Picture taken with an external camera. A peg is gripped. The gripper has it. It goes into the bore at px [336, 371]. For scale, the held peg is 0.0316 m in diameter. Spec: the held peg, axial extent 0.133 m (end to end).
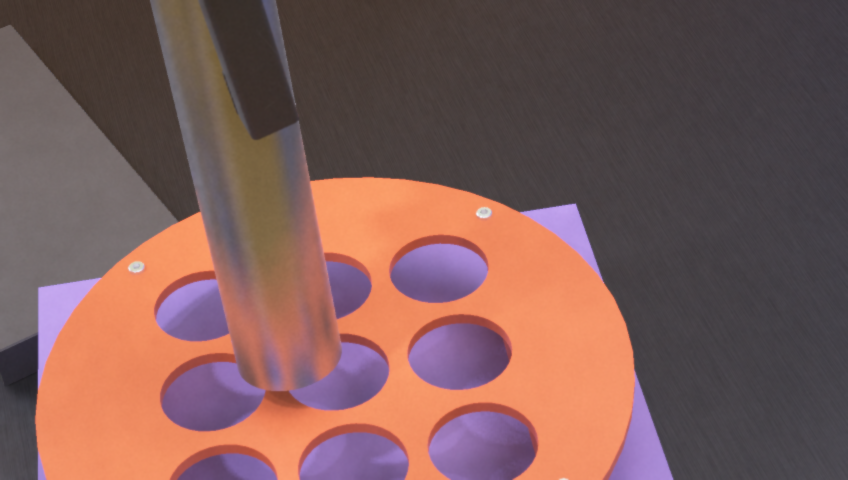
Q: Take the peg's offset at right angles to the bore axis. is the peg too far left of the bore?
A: yes
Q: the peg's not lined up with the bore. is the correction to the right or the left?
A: to the right
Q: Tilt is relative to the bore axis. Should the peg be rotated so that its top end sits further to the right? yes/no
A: yes
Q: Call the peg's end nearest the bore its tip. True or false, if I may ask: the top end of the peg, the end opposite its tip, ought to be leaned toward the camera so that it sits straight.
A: True
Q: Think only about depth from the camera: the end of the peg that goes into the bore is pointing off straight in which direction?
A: Toward the camera
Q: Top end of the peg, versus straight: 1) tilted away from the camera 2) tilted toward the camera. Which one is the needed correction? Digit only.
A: 2
